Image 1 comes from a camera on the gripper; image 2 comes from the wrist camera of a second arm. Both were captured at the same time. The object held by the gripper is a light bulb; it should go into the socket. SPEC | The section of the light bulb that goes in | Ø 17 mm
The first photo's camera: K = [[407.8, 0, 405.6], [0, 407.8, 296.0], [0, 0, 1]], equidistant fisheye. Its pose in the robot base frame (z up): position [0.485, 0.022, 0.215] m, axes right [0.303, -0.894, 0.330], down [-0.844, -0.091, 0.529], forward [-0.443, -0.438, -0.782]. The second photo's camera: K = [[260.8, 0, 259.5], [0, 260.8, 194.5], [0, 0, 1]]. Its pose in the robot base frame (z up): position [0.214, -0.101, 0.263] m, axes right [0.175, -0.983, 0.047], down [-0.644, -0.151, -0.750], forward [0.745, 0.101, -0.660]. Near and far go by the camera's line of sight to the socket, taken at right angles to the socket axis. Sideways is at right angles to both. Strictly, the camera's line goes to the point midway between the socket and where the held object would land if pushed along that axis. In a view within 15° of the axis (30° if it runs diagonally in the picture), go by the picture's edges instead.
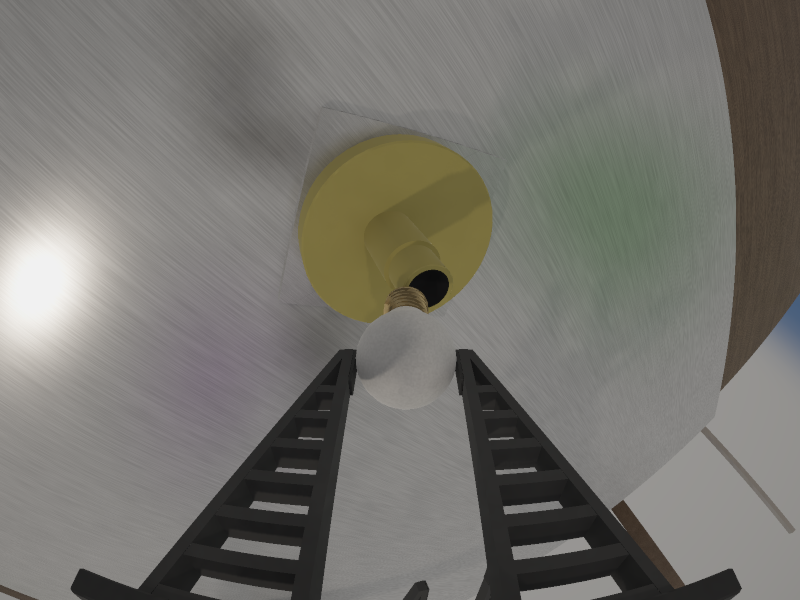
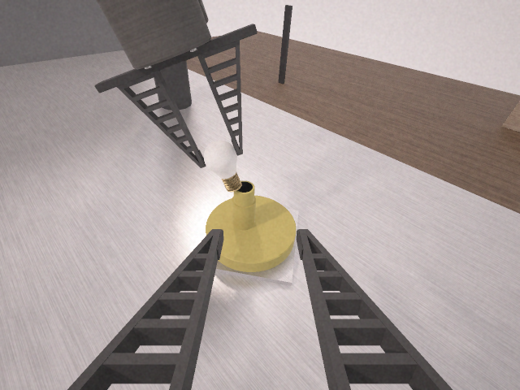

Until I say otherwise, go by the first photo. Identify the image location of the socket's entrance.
(428, 289)

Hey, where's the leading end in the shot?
(406, 304)

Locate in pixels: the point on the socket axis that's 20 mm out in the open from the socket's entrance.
(449, 318)

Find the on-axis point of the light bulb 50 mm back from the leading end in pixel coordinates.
(406, 387)

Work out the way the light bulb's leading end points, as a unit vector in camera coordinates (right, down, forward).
[0.00, -0.45, 0.89]

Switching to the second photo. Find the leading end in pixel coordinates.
(234, 187)

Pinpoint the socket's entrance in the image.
(244, 186)

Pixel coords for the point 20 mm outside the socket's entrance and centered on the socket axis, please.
(244, 171)

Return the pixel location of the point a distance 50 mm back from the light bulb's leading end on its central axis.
(214, 144)

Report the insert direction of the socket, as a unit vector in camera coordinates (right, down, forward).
[-0.05, 0.75, 0.66]

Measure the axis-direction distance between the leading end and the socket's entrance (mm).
2.8 mm

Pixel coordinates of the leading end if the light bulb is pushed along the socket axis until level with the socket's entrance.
(234, 189)

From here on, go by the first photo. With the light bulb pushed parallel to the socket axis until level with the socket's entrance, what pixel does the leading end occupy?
(403, 300)

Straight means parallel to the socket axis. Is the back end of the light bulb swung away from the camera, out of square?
No

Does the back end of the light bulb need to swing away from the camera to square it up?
Yes

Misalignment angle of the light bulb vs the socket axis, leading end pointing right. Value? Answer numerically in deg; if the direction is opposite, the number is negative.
13.2

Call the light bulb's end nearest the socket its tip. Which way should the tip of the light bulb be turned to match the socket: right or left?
Left

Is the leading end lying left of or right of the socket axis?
Left

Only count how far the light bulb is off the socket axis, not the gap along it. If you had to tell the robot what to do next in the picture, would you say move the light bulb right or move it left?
I'd say move it right.

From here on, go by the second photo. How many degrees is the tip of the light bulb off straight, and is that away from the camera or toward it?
6.0°, toward the camera

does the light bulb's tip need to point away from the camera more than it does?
yes

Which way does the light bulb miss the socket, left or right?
left
